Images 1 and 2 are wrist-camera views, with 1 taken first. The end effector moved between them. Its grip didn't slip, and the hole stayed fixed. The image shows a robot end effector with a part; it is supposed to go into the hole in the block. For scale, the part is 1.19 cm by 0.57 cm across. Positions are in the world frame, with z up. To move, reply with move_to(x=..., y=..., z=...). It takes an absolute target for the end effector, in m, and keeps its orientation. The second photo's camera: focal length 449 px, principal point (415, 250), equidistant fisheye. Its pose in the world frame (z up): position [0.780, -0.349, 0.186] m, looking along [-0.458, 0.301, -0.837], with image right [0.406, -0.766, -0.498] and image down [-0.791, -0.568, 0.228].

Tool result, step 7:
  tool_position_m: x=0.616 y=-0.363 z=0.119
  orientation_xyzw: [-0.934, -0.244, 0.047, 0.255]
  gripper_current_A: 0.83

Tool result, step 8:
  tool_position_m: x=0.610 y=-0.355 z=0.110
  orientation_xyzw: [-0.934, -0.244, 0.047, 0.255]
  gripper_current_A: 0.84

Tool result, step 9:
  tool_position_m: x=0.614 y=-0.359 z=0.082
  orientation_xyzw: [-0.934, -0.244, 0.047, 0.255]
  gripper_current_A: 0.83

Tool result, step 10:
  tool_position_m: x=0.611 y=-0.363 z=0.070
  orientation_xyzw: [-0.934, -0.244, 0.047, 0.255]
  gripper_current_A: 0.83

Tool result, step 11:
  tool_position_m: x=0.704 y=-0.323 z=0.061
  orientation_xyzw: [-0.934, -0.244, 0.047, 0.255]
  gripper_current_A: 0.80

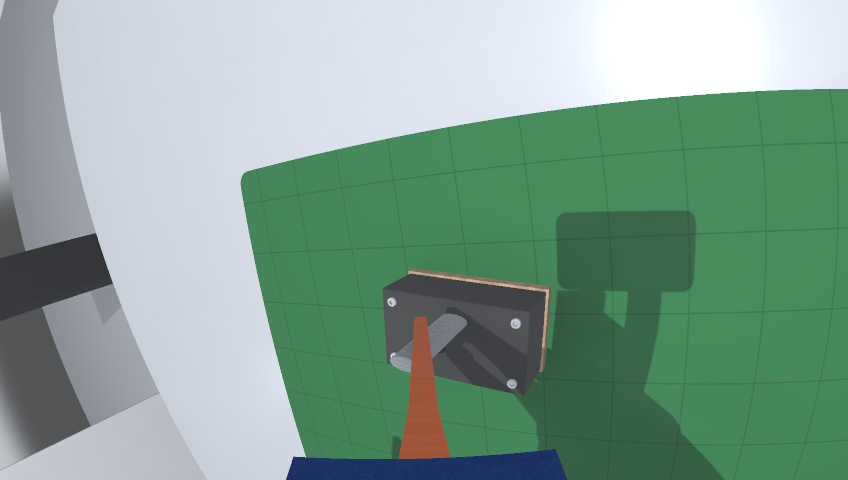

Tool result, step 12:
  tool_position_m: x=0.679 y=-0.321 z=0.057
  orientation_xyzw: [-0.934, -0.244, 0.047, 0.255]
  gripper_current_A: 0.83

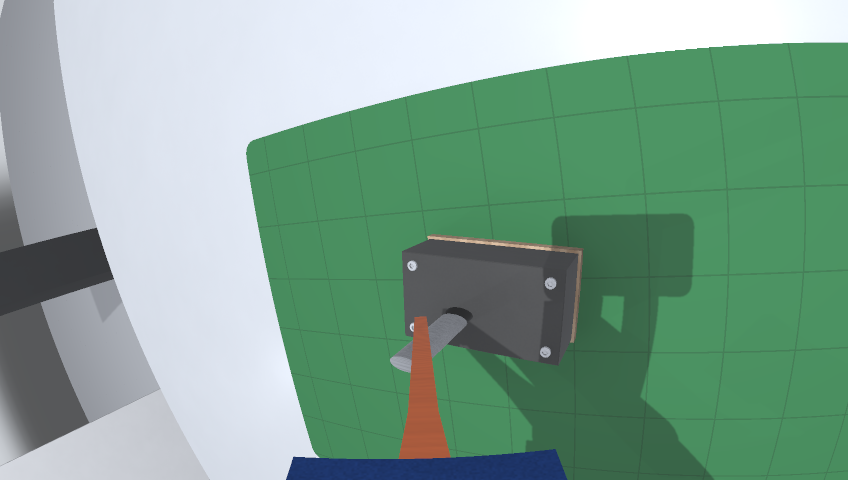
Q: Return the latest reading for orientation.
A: [-0.934, -0.244, 0.047, 0.255]
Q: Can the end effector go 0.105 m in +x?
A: move_to(x=0.784, y=-0.321, z=0.057)
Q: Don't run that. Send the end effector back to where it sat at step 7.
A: move_to(x=0.616, y=-0.363, z=0.119)
